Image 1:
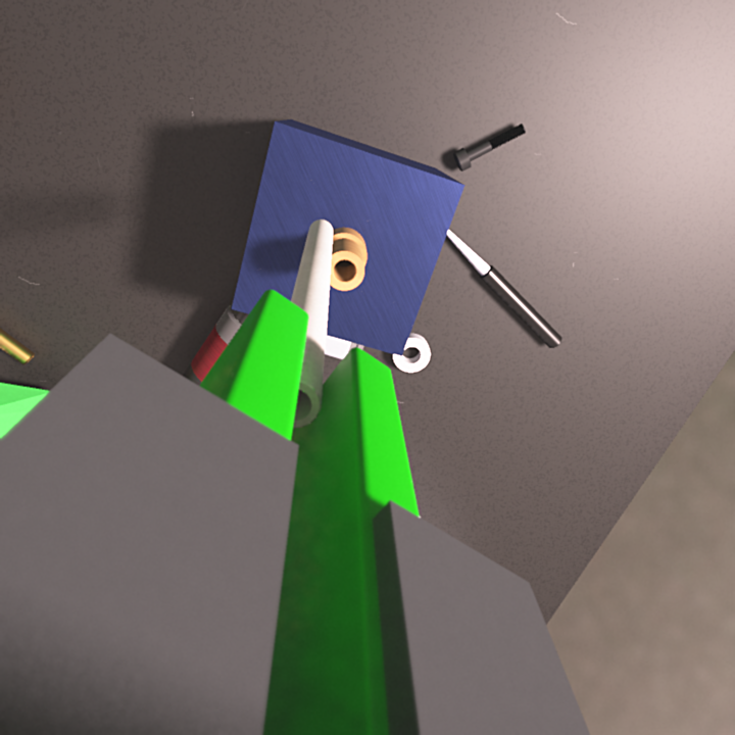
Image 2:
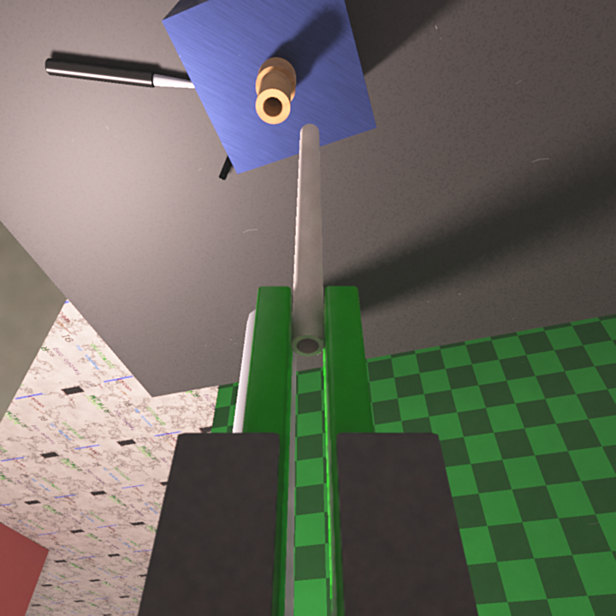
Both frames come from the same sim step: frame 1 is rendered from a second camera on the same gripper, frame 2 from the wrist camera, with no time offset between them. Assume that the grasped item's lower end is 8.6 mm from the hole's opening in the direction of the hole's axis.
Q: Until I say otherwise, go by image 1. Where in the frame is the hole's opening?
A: [344, 271]
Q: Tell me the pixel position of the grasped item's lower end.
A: [320, 231]
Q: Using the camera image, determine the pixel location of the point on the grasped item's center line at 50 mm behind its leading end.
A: [315, 267]
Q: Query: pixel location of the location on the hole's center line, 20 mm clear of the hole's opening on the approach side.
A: [344, 285]
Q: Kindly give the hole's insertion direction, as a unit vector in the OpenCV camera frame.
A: [-0.04, -0.41, 0.91]
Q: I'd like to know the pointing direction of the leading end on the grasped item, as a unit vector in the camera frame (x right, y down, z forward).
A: [-0.04, -0.42, 0.91]
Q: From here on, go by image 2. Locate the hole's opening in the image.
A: [273, 106]
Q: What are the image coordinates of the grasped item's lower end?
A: [309, 133]
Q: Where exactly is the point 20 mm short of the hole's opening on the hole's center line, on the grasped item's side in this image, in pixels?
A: [270, 124]
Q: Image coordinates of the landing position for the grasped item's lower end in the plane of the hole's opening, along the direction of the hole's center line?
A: [309, 125]
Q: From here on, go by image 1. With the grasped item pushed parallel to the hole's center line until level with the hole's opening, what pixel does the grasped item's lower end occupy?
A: [321, 227]
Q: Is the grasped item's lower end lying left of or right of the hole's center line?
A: Left
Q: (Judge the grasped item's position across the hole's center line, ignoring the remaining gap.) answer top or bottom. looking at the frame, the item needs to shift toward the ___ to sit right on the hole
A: bottom
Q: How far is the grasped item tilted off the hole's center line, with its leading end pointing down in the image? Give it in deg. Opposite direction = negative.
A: -1
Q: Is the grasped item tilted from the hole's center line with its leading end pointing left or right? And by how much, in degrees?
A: 0°
